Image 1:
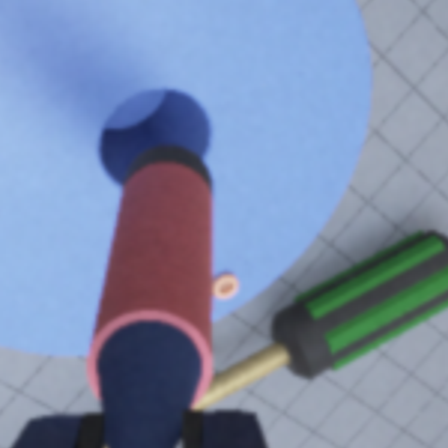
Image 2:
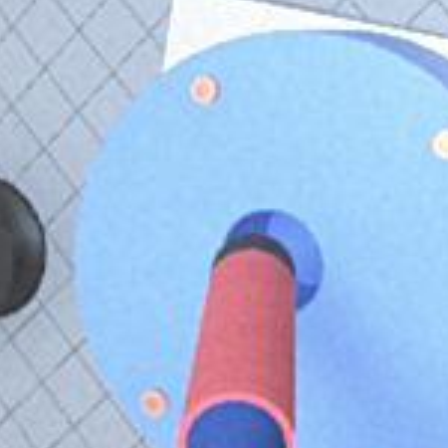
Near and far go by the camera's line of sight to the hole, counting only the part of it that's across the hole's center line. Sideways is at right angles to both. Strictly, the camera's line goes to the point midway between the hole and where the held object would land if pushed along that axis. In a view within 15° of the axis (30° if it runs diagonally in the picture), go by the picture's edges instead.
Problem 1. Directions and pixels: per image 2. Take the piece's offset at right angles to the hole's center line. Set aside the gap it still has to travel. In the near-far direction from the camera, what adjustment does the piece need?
Move it farther from the camera.
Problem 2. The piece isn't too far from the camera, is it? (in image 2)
No, it isn't.
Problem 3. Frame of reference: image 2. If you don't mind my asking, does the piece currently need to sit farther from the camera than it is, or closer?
farther
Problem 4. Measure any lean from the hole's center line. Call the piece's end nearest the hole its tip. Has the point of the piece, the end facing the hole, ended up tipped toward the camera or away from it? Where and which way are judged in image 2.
Away from it
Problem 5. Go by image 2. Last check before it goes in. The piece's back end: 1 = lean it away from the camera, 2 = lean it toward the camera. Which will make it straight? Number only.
1
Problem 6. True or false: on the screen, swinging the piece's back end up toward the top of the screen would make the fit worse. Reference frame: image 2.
False
